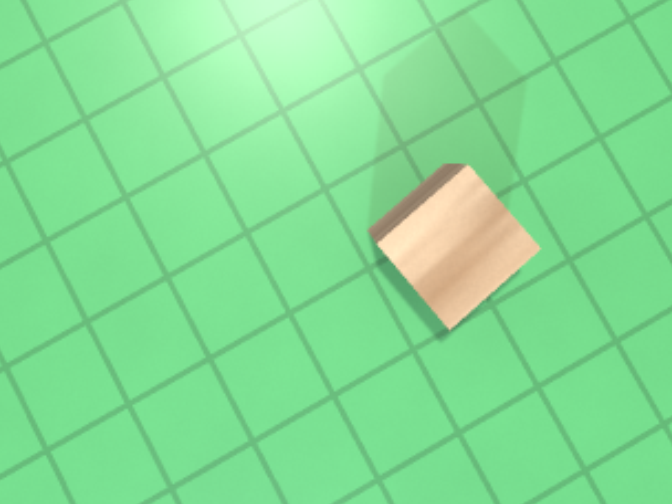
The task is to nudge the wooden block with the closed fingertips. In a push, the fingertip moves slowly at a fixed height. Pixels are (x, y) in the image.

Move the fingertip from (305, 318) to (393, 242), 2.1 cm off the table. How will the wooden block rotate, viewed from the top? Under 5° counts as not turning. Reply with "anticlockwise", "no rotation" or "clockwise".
clockwise
